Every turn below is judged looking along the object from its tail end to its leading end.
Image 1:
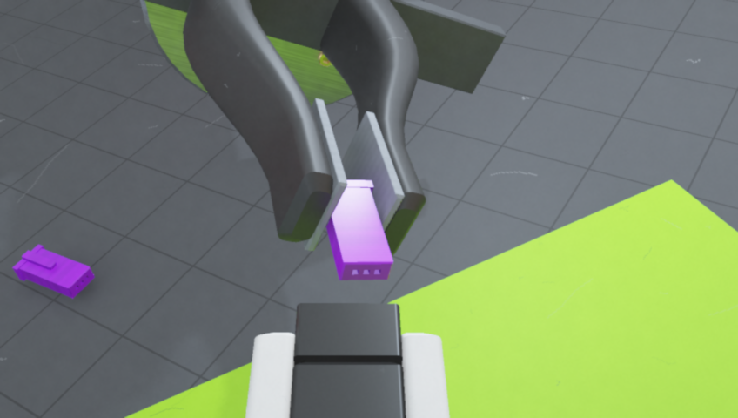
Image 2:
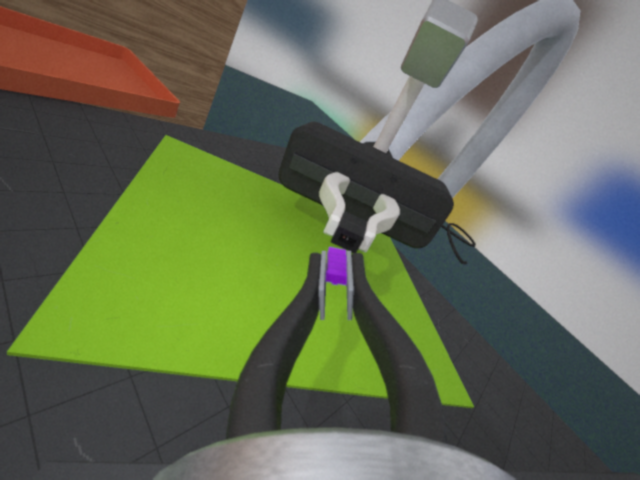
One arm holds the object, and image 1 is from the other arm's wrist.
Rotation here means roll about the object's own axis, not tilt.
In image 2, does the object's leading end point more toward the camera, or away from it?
Away
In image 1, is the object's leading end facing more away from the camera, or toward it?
Toward
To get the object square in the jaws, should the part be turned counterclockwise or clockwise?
Counterclockwise
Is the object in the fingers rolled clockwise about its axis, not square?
Yes
